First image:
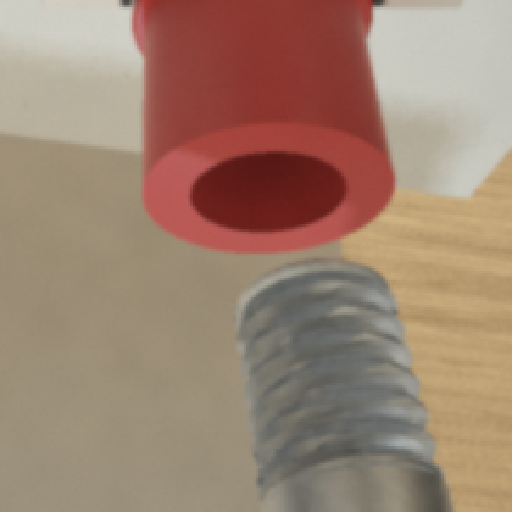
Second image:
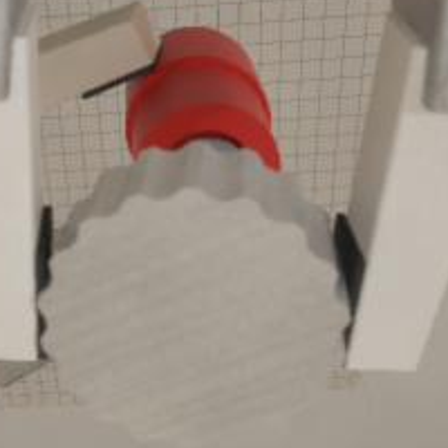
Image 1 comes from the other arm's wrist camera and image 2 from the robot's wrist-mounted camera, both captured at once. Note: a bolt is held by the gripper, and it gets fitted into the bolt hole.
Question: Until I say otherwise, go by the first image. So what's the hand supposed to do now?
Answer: Tilt the bolt's tail end 5 deg to the left and 6 deg away from the viewer, pivoting on its tip. Move the bolt 3.3 mm to the left and 1.4 mm toward the viewer. Then slide it straight in.
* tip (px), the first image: (312, 301)
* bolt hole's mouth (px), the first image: (268, 194)
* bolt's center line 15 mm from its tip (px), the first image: (346, 463)
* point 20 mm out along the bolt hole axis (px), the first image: (287, 394)
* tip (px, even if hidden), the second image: (208, 181)
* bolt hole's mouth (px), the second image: (206, 173)
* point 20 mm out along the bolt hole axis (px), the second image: (216, 224)
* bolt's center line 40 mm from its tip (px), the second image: (192, 308)
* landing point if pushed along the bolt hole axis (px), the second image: (203, 155)
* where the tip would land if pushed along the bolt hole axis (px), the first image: (299, 198)
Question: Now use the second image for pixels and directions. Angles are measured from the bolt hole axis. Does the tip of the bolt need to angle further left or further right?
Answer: Further left
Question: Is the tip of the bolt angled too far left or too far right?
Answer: Too far right
